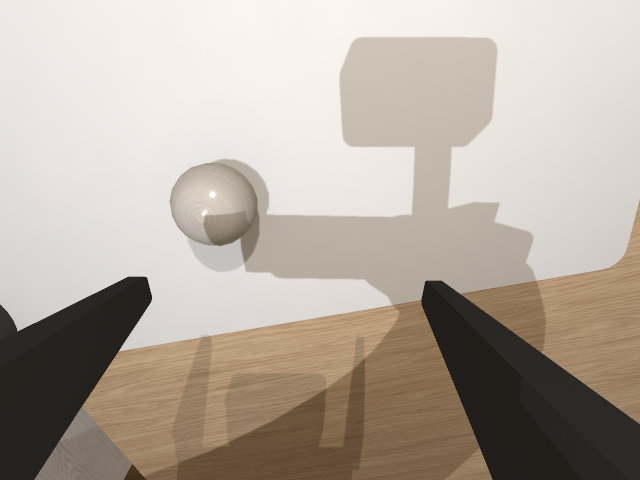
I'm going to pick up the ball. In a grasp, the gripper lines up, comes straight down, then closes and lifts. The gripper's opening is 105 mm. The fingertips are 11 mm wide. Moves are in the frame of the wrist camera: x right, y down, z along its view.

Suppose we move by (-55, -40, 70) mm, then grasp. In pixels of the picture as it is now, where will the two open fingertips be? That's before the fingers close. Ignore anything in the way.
(128, 205) and (296, 208)

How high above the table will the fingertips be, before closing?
28 mm

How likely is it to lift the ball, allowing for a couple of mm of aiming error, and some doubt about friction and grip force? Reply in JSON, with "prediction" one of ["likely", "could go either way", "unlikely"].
{"prediction": "likely"}

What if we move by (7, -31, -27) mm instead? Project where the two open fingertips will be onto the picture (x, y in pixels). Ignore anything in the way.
(117, 195) and (480, 202)
